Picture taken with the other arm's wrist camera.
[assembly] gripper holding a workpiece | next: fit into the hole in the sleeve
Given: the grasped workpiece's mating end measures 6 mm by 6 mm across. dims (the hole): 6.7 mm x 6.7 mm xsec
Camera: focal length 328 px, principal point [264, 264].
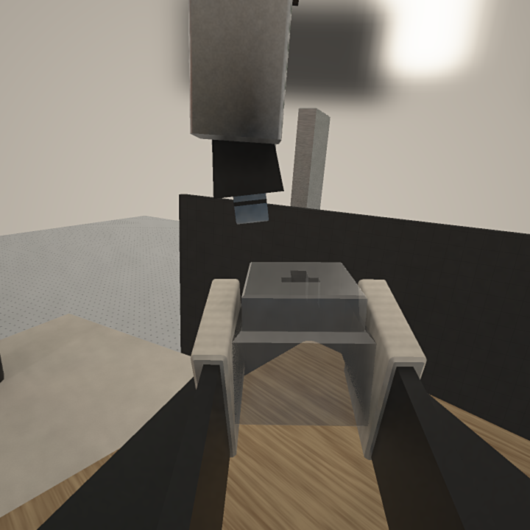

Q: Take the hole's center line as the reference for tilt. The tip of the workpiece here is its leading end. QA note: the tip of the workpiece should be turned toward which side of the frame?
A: Left

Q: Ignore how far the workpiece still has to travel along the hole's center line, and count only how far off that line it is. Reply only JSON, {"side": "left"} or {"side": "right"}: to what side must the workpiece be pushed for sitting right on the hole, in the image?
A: {"side": "right"}

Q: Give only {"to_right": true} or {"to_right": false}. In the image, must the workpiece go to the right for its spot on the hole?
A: {"to_right": true}

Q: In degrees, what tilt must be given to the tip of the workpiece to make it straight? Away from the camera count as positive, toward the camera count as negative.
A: +3.6°

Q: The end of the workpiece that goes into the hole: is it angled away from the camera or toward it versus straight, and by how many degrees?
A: Toward the camera, 3.6°

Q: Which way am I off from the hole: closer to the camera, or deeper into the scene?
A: Deeper into the scene.
